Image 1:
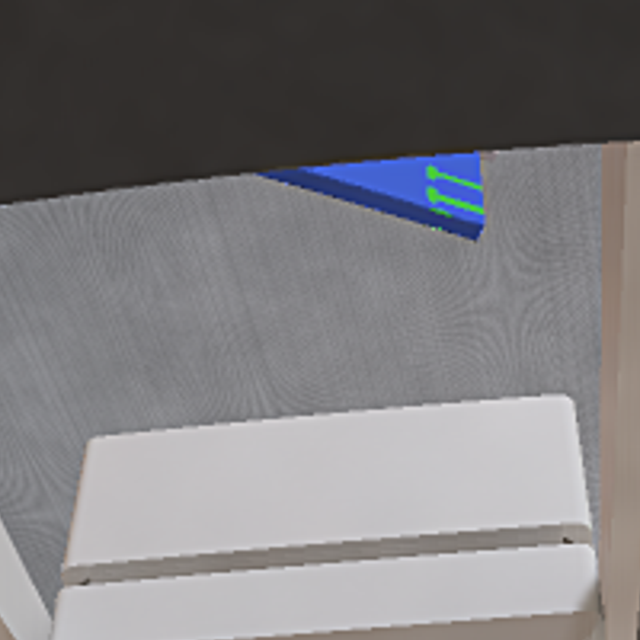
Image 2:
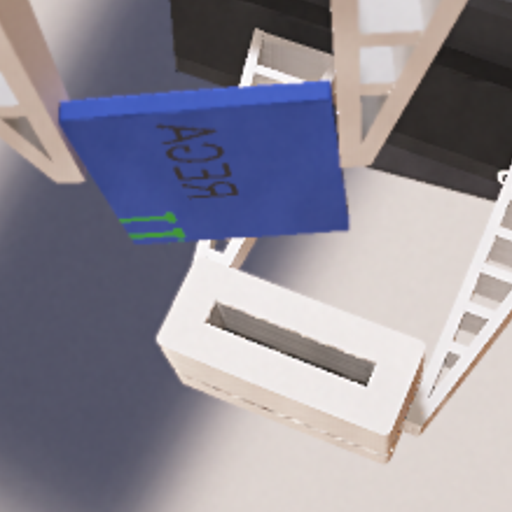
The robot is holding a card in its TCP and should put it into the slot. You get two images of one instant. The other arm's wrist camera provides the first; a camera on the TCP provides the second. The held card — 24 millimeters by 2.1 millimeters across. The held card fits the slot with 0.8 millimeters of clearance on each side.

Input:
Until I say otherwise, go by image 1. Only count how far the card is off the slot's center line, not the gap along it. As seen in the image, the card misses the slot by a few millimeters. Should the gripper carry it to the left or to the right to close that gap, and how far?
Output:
To the left, 2 mm

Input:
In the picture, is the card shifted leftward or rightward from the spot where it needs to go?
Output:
It's shifted rightward.

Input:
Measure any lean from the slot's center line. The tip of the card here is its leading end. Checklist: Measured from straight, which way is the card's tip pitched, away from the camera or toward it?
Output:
The tip is pitched 2.3° toward the camera.
